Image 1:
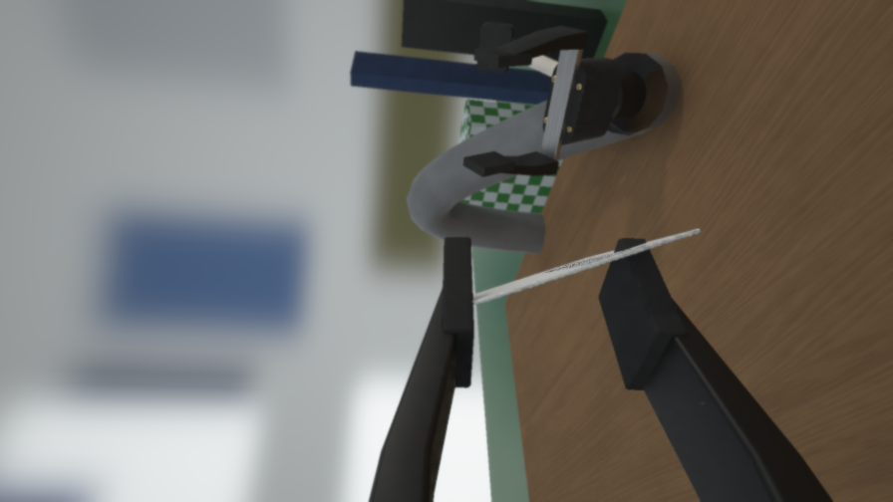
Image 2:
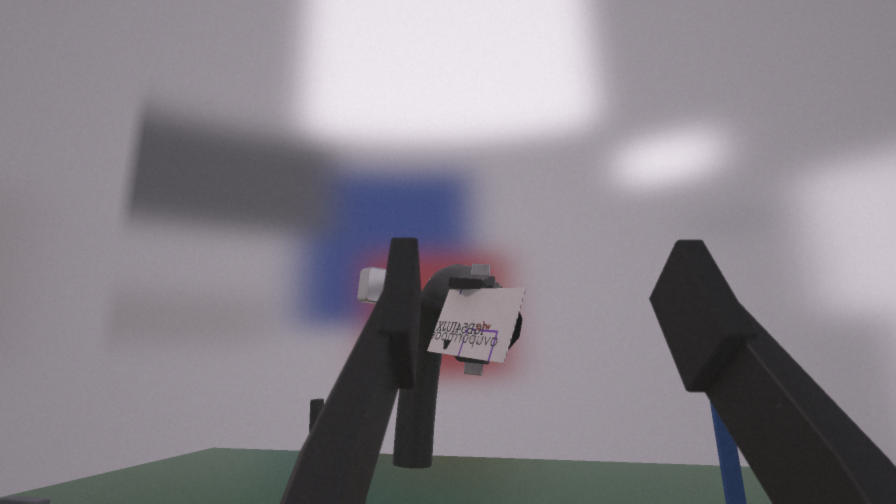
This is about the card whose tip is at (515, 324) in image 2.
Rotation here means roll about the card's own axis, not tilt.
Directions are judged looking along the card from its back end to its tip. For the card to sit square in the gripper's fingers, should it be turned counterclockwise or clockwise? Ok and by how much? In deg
clockwise, 18 degrees
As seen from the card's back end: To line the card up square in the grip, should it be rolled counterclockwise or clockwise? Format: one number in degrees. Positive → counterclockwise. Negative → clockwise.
-18
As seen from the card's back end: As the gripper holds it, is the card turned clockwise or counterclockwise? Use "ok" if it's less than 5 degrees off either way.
counterclockwise
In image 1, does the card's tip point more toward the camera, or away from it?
away
